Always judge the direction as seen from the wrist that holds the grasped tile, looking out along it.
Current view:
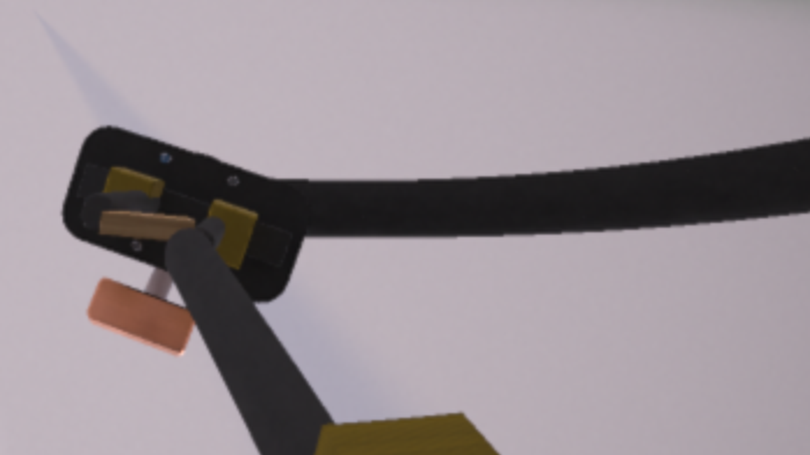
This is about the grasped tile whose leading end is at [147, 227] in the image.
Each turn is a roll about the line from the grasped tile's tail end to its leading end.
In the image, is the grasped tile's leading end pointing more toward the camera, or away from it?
toward
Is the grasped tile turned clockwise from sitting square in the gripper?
yes
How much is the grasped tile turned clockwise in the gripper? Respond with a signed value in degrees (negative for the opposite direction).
13.4
